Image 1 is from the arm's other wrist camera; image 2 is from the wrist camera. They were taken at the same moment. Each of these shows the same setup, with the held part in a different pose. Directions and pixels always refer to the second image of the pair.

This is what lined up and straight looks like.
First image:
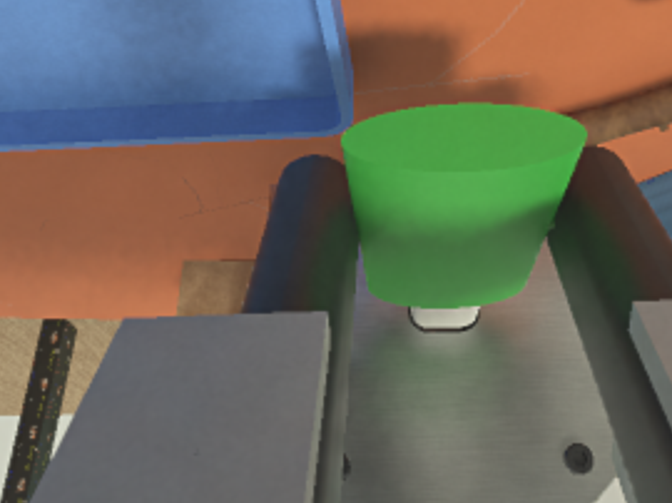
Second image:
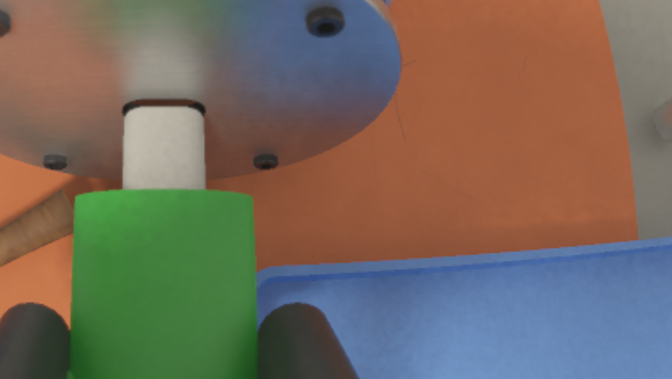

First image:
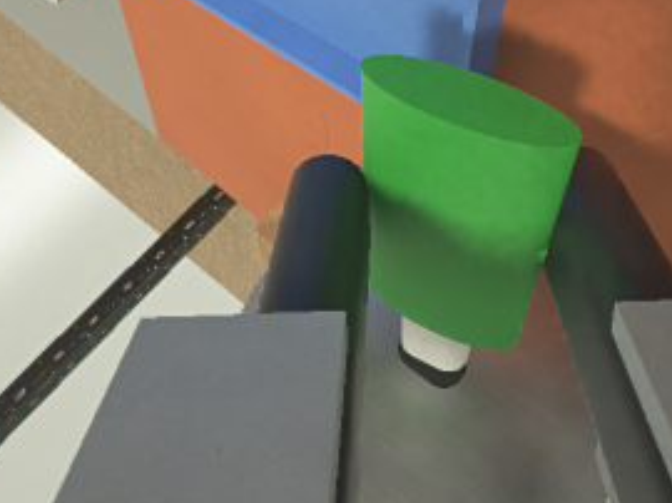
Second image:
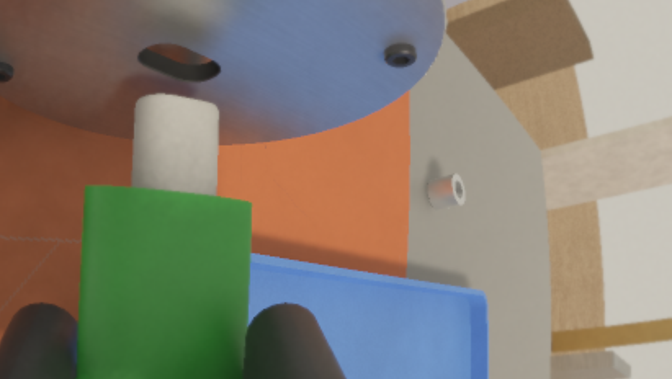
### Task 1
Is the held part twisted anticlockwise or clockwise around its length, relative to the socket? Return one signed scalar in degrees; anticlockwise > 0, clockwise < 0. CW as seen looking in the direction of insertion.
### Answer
9

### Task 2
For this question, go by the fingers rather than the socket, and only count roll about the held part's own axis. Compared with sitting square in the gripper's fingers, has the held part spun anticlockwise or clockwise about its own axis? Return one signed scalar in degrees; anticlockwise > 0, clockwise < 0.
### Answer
-28

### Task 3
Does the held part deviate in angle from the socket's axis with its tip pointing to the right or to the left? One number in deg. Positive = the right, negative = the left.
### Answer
-1

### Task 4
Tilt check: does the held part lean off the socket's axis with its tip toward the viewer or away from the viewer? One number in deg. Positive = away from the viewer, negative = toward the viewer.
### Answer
-9

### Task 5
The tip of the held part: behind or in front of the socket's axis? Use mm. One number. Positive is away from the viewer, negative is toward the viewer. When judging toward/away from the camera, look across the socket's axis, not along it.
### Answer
0.0
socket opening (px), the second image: (179, 64)

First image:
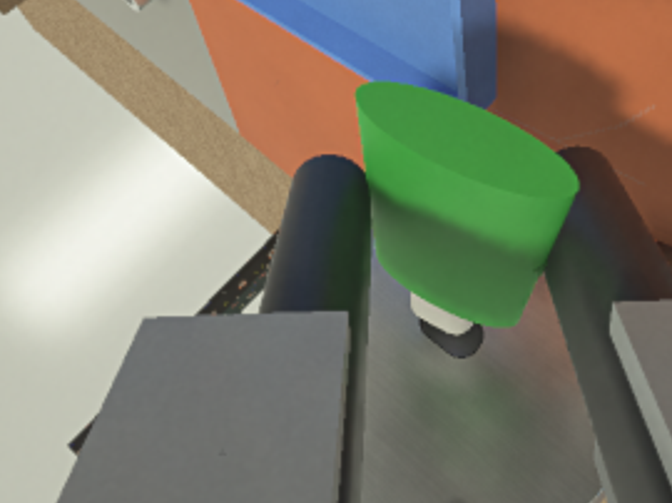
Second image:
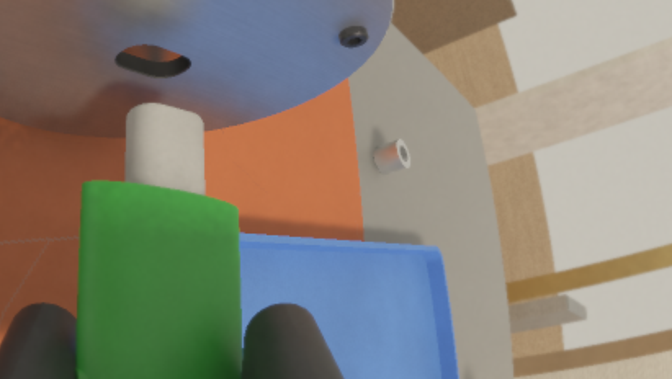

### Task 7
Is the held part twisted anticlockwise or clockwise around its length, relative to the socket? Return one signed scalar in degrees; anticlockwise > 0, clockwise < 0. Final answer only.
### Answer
11

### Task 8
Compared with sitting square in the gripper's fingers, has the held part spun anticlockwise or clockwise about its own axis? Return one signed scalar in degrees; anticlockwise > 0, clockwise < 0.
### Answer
-30

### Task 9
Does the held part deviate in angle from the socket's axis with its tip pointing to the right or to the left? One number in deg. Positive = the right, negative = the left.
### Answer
5

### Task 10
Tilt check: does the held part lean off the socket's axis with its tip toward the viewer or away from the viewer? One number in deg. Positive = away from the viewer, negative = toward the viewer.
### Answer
3

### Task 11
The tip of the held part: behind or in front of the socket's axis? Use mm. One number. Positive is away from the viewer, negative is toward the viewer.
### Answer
1.0
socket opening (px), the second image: (153, 62)

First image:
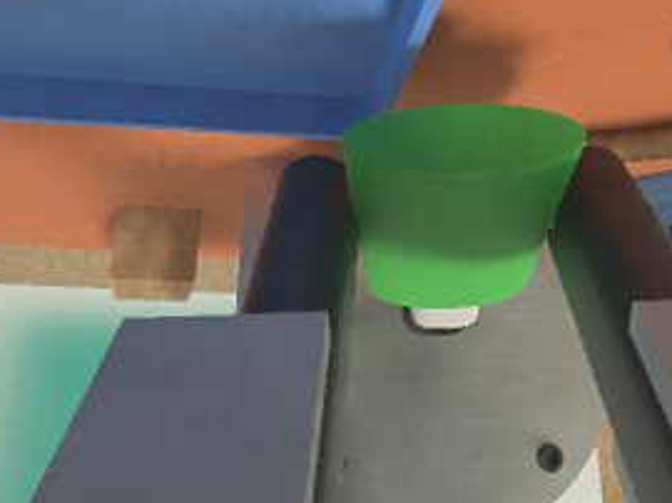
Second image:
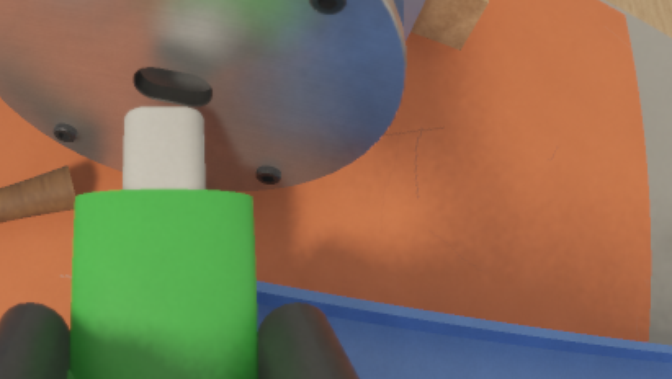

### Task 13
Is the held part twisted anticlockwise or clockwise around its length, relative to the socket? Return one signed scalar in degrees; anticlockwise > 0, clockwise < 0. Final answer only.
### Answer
0

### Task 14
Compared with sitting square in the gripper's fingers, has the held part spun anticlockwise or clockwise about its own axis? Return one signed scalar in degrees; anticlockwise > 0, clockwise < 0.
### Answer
0

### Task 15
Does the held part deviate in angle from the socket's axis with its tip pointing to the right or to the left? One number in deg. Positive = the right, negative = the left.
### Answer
-14

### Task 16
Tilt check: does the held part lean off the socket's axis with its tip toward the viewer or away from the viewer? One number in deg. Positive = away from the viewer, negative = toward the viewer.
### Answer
-7

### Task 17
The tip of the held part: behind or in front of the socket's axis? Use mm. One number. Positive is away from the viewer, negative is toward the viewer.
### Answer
-0.1
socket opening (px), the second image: (172, 87)

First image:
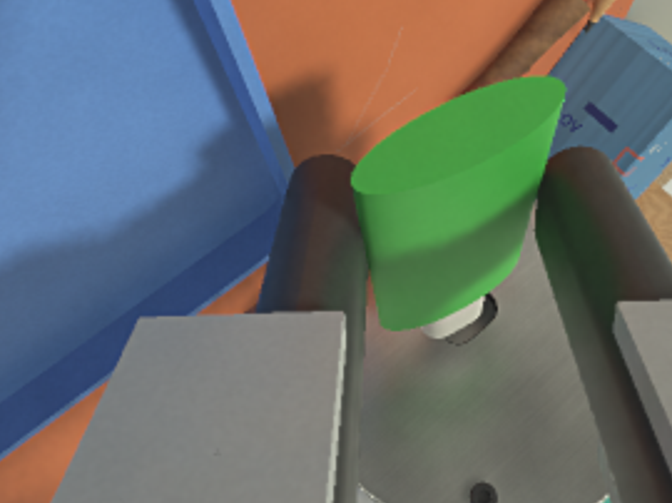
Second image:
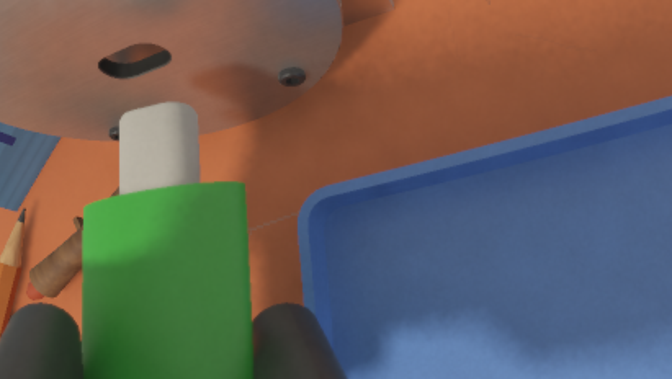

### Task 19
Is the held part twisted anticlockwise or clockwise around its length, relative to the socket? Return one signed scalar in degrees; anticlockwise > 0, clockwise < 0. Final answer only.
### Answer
-11

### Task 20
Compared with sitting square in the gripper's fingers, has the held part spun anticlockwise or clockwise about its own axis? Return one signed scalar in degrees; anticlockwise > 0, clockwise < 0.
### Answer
27

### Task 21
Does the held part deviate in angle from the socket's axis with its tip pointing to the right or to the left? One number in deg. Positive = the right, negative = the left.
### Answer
-1

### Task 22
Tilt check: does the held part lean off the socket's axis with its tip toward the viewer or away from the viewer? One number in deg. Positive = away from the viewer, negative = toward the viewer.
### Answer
-1

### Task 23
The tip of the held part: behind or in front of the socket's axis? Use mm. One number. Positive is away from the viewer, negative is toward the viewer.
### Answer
-3.5
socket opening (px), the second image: (134, 62)

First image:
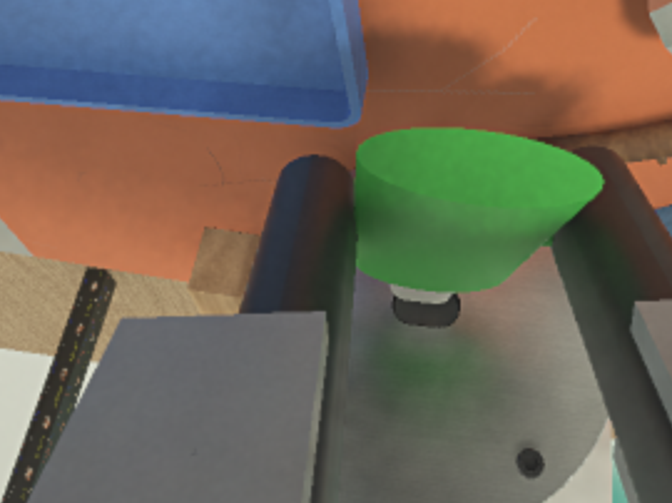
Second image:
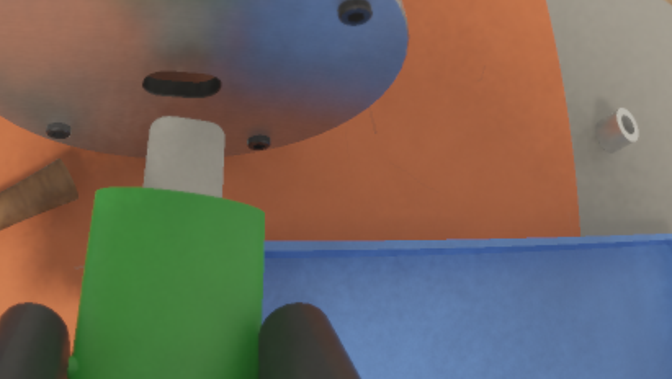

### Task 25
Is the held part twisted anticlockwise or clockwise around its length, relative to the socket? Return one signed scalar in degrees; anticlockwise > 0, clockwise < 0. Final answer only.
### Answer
1

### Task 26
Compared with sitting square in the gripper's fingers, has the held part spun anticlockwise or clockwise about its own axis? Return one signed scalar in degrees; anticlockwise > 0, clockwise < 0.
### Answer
-7

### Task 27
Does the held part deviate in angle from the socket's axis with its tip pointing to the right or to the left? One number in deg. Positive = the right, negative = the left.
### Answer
5

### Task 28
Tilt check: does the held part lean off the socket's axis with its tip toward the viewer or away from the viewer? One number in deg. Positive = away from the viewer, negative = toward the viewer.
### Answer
8

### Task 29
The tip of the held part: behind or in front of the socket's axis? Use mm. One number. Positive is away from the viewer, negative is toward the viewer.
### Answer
2.7
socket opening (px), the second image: (182, 85)
